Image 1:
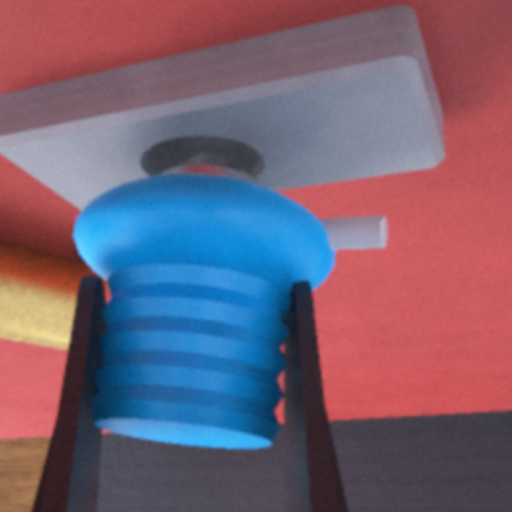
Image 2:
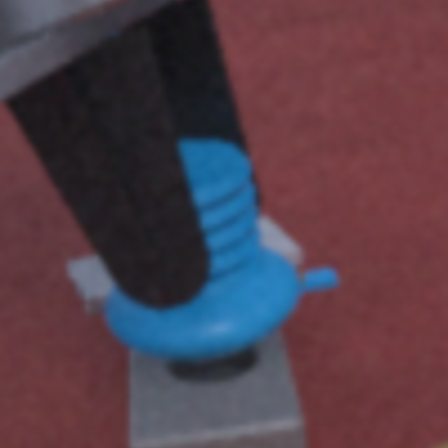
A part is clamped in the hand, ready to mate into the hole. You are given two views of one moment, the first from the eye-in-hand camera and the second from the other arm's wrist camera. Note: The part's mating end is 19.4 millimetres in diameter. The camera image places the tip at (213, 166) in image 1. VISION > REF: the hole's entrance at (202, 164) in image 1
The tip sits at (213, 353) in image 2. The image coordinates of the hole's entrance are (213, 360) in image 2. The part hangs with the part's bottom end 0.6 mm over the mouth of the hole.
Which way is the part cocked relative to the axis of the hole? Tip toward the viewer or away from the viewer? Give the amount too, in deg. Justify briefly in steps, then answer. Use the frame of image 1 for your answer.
Tip at (213, 166)
30 mm back along its center line: (194, 333)
If it were straight, that would be at (210, 334)
The difference has a component of 0.1 px toward the viewer
At about 1.43 px/mm, that's 0.1 / 1.43 = 0.1 mm
Its rear end leans asin(0.1 / 30) = 0° that way
=> 0 deg

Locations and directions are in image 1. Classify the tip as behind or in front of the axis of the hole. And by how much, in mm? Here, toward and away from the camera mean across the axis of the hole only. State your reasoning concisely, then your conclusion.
Image 1: tip at (213, 166), hole at (202, 164)
Image 2: tip at (213, 353), hole at (213, 360)
Let g be the gap along the axis, d the offset away from image 1's camera, and s the offset to the right in image 1
s ≈ 1.9 mm
In image 1 it looks 0.3 mm out along the axis: 0.91 g + 0.42 d = 0.3
In image 2 it looks 0.3 mm across the axis (right is positive): 0.92 d + 0.4 s = 0.3
Solving: g = 0.6 mm, d = -0.5 mm
=> 0.5 mm in front

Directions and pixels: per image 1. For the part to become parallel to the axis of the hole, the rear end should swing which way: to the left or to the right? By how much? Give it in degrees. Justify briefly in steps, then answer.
Tip at (213, 166)
30 mm back along its center line: (194, 333)
If it were straight, that would be at (210, 334)
The difference has a component of 16.1 px to the left
At about 6.05 px/mm, that's 16.1 / 6.05 = 2.7 mm
Its rear end leans asin(2.7 / 30) = 5° that way, so its tip points to the right
=> 5 deg right
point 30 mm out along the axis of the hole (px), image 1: (198, 331)
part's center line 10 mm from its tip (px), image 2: (206, 316)
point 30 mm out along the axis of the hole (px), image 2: (194, 238)
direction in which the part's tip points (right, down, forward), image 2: [0.12, 0.92, 0.38]
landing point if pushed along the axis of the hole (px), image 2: (213, 356)
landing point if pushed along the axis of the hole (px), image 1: (213, 163)
